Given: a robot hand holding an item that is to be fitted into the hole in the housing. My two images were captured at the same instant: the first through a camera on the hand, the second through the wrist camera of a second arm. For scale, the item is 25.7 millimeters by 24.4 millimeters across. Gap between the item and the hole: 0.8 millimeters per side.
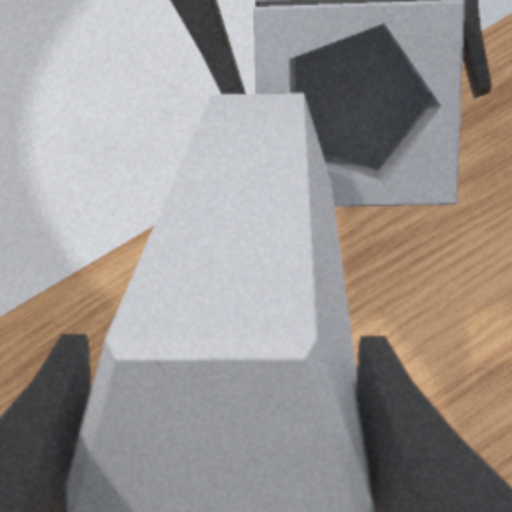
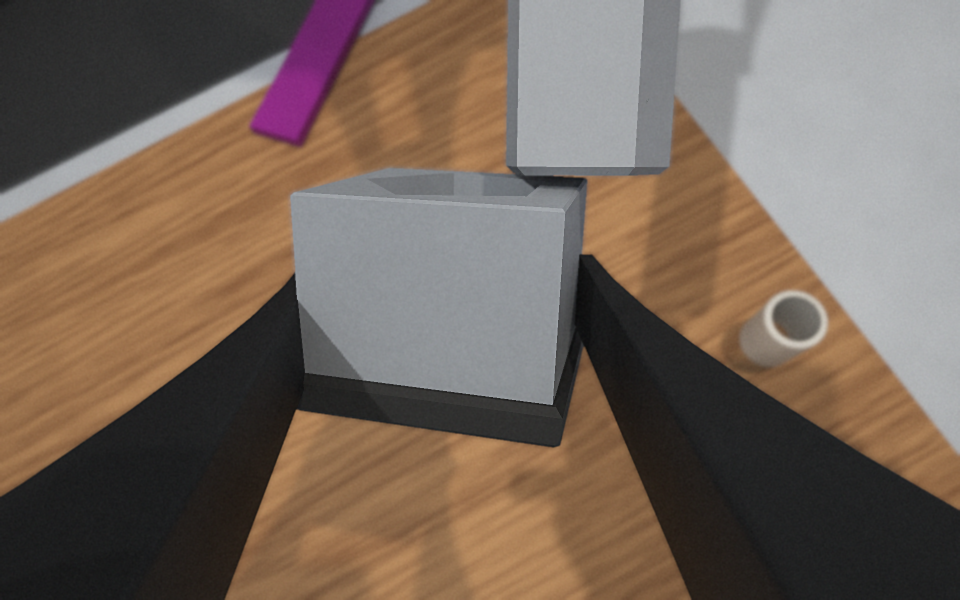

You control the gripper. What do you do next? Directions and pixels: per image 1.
Tilt the item's rear end 2° left and 5° up in the image, pivoting on its tip. Twist it 19° counterclockwise, as seen from its rear end. Shift the item 17.2 mm right and 8.3 mm up in the image. Then slide it straight in.
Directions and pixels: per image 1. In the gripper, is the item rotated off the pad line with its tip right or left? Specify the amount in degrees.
right, 3°
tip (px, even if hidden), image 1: [258, 157]
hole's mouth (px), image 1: [357, 108]
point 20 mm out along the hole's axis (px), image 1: [359, 118]
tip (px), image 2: [582, 174]
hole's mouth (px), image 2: [457, 183]
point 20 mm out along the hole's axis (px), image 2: [459, 37]
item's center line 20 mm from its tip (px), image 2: [587, 34]
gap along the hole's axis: 1.4 mm
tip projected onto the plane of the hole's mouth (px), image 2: [581, 183]
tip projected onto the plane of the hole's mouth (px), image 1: [258, 156]
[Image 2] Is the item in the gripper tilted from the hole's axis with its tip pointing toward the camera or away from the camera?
toward
